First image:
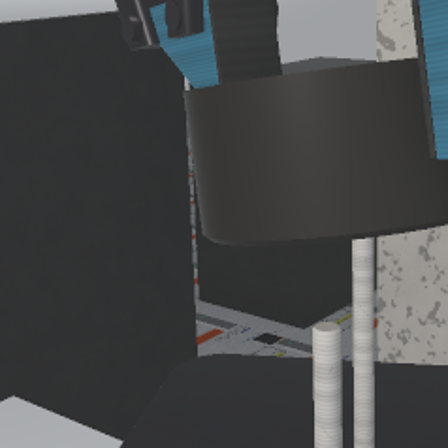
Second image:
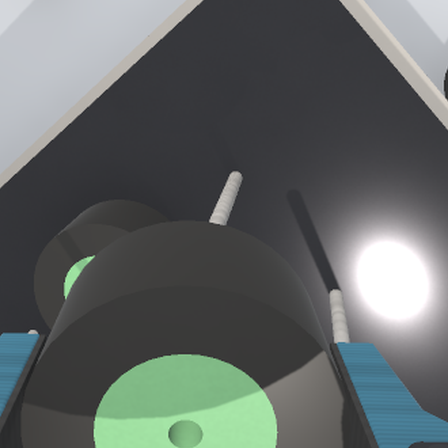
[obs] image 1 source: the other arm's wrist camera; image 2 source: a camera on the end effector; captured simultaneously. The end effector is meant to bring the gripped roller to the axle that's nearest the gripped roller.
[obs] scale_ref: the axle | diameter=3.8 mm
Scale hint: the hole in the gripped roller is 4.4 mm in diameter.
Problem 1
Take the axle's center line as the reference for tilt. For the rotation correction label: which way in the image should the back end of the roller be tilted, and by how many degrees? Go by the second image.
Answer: Left, 10.9°
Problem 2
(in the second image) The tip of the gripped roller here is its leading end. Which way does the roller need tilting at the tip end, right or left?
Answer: Right
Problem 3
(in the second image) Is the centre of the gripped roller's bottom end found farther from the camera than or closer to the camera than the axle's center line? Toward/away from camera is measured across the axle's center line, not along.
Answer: farther
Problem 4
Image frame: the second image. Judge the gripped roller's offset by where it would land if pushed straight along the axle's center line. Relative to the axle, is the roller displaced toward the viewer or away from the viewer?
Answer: Away from the viewer
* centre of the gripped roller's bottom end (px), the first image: [358, 216]
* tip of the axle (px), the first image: [326, 326]
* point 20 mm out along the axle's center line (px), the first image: [324, 181]
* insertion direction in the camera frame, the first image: [0.02, 0.97, 0.22]
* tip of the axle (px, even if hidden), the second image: [201, 262]
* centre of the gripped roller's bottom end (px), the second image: [188, 336]
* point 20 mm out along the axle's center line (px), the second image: [176, 323]
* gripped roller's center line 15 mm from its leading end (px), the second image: [186, 406]
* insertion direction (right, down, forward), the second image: [0.19, -0.20, 0.96]
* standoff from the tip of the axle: 13.9 mm
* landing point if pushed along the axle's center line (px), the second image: [203, 293]
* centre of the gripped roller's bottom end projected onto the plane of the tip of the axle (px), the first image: [359, 313]
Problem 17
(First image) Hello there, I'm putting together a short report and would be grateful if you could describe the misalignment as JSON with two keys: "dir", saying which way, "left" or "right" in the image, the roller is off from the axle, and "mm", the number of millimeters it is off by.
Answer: {"dir": "right", "mm": 4.5}
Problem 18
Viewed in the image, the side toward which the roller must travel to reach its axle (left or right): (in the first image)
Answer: Left
